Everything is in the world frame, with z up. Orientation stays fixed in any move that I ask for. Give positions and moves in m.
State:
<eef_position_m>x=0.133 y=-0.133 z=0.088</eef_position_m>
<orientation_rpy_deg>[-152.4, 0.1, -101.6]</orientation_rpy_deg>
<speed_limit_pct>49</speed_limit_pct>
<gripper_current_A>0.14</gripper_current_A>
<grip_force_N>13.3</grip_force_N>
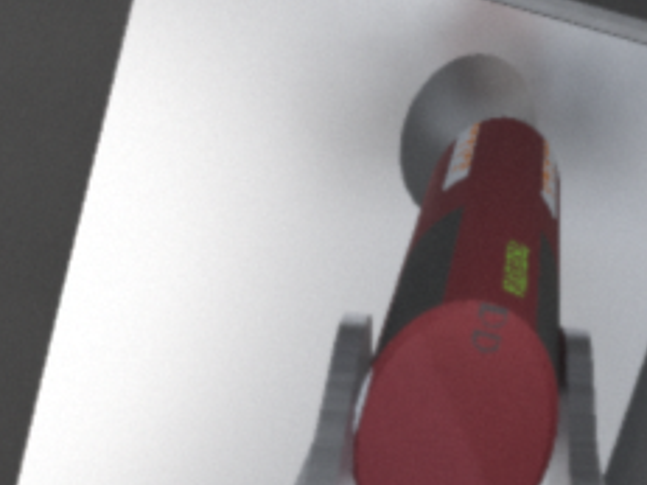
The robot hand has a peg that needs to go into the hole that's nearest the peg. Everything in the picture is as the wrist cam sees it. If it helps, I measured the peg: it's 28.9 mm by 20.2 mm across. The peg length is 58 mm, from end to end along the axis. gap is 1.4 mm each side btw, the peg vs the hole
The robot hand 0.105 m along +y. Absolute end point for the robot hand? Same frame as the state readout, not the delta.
x=0.133 y=-0.028 z=0.088
